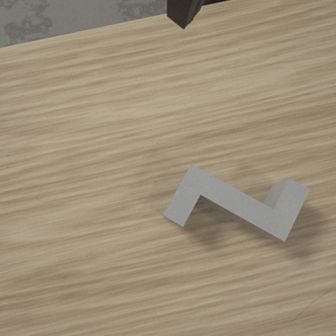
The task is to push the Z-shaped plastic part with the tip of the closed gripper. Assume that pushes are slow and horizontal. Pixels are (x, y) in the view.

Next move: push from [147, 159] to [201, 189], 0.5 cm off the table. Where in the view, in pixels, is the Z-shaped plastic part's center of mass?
[231, 203]

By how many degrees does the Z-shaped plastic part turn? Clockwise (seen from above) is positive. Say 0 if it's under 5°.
0
